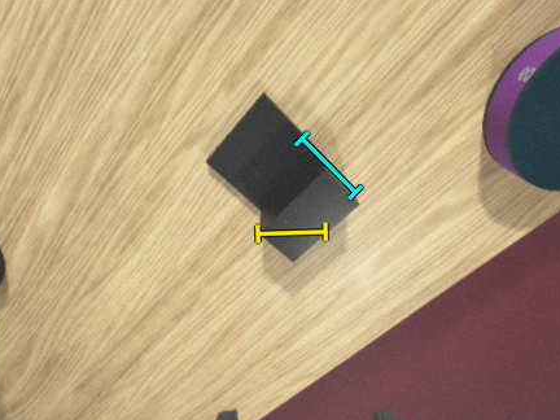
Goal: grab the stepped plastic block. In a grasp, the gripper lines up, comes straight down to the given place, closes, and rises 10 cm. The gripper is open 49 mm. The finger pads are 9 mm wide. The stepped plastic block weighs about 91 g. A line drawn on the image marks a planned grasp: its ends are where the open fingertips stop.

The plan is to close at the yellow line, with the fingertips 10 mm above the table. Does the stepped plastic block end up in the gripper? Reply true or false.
false
